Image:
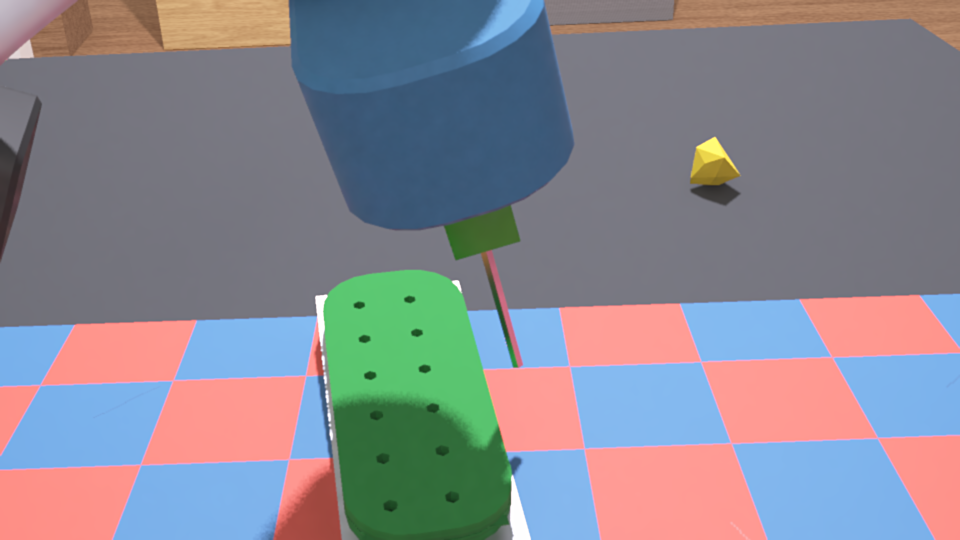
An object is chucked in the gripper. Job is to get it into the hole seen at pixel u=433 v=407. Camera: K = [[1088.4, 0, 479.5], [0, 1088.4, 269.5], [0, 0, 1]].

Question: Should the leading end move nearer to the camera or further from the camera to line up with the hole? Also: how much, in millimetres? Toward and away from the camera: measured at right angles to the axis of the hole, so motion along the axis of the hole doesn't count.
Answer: nearer, 8 mm
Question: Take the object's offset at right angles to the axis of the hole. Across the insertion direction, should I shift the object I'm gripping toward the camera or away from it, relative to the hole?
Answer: I should shift it toward the camera.
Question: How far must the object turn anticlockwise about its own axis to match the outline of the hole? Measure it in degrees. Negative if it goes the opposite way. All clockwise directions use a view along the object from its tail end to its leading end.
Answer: 1.5
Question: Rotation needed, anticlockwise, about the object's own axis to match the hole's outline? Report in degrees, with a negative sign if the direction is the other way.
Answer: 1.5
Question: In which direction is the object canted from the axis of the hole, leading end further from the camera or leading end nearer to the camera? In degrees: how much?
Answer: nearer, 5.9°
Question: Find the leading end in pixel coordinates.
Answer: (517, 365)
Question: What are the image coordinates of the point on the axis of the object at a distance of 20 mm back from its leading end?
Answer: (501, 307)
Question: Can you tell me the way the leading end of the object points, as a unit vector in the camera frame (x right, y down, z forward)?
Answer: [0.24, 0.83, 0.50]
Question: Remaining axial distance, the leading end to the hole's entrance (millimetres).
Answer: 9 mm
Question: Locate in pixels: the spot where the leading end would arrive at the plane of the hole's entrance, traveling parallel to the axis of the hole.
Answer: (517, 387)
